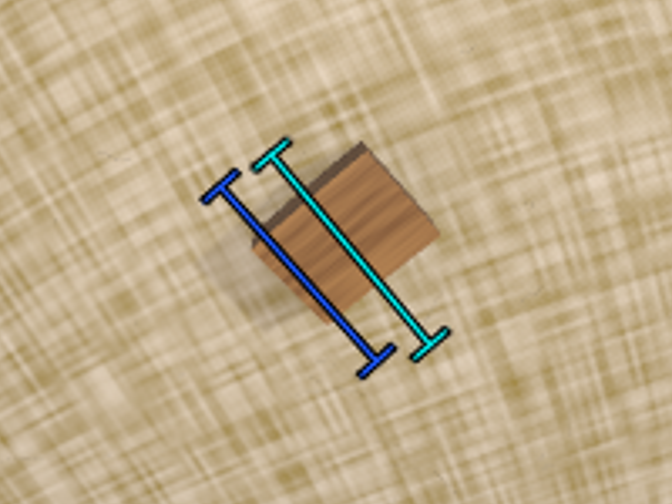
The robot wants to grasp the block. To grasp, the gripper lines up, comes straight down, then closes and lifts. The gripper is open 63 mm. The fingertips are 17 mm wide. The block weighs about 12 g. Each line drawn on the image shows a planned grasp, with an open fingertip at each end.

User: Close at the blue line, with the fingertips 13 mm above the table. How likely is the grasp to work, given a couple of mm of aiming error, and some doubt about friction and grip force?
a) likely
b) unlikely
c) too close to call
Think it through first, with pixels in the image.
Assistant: Open fingertips: [220, 186] and [376, 361]
Way in: clear.
The fingers overlap it by 5 mm from their tips.
Width at the pads: 28 mm
Once gripped, the pads press on it head-on.
Weight: about 12 g
Center of mass: [344, 231], 15 mm horizontally from the middle of where it's gripped
The pads can hold that.
Answer: a
